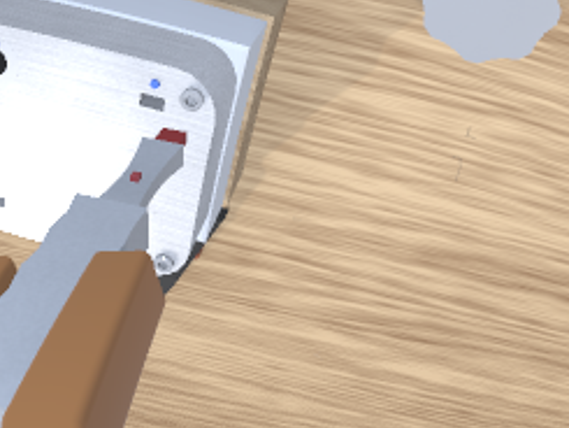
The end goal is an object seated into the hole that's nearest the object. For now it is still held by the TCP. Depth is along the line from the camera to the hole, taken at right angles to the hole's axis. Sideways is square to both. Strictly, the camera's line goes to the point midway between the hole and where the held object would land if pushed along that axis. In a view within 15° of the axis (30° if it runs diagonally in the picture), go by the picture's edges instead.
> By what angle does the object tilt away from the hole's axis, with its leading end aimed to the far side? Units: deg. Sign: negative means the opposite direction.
-2

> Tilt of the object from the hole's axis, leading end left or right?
right

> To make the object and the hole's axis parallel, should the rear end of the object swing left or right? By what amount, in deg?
right, 2°

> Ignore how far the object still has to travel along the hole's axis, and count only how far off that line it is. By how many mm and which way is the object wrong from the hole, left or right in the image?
7 mm right

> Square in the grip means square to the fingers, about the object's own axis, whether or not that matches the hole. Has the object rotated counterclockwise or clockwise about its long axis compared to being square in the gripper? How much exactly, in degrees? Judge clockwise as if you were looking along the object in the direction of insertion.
Hard to tell from this view: somewhere between 25° clockwise and 3° counterclockwise. I'd look again from closer, or from another side.

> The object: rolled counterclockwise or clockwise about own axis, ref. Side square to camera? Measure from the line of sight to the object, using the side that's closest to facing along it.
counterclockwise

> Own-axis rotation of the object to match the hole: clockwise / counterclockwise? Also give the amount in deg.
Hard to tell from this view: probably between 29° clockwise and 1° clockwise. I'd look again from closer, or from another side.

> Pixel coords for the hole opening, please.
(152, 102)

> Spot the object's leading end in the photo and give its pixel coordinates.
(175, 135)

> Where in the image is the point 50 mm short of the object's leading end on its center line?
(45, 321)

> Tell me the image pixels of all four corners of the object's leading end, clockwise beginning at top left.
(163, 127), (187, 131), (186, 142), (163, 138)

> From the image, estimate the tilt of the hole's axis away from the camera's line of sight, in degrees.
33°

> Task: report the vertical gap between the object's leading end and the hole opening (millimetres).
14 mm

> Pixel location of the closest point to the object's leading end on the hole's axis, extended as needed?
(126, 135)
